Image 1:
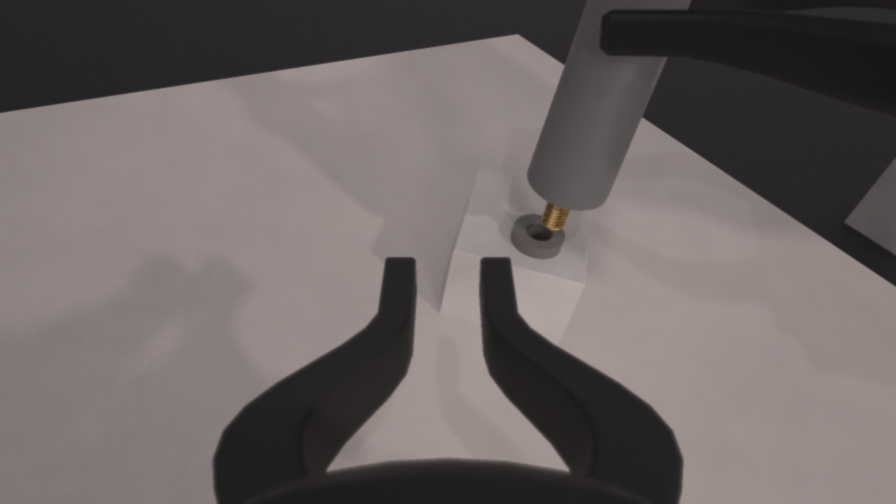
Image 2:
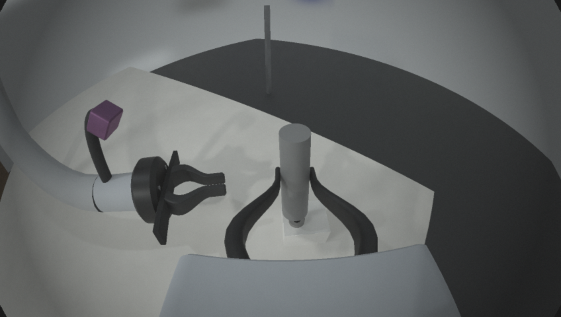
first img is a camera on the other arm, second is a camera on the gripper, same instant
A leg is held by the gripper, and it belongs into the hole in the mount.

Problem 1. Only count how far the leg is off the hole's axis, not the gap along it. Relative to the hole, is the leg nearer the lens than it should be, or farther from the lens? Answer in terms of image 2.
Nearer
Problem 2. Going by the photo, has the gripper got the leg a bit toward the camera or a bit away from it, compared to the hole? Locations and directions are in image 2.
A bit toward the camera, 3.4 mm.
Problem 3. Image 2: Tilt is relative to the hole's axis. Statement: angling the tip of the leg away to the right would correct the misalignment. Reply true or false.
false
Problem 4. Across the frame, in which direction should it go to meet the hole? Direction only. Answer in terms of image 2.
right
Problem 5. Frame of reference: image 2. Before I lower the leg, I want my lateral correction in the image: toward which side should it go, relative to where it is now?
The right.
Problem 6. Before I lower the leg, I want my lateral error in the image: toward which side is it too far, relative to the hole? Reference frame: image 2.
The left.
